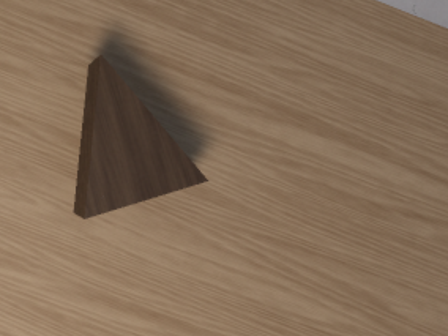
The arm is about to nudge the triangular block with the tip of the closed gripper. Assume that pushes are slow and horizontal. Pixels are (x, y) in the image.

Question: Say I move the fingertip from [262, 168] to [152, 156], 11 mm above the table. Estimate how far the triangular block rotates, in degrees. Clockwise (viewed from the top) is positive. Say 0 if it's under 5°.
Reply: 16
